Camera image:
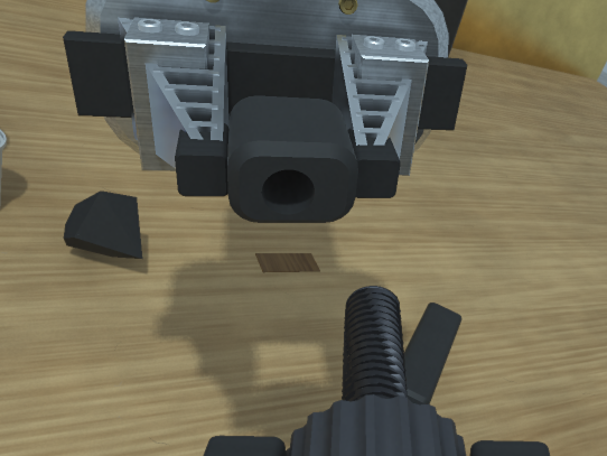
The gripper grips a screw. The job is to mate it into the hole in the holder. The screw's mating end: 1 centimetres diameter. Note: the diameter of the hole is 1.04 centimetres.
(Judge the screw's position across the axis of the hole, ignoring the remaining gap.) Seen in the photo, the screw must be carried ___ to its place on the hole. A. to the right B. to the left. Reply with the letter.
B

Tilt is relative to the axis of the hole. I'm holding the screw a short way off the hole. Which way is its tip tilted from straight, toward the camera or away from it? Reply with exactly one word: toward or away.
away

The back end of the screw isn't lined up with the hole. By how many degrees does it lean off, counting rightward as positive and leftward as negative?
-8°

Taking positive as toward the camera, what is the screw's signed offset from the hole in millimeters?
-10 mm

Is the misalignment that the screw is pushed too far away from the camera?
Yes
